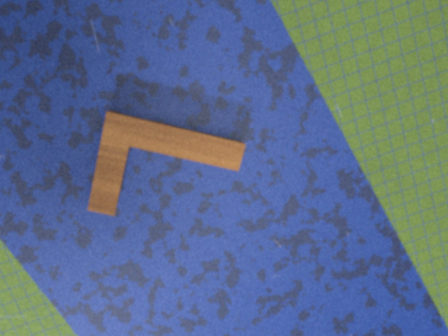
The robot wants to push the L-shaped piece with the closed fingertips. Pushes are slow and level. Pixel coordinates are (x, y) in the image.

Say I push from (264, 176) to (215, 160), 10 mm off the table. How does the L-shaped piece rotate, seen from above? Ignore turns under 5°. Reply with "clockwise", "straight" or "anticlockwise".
straight
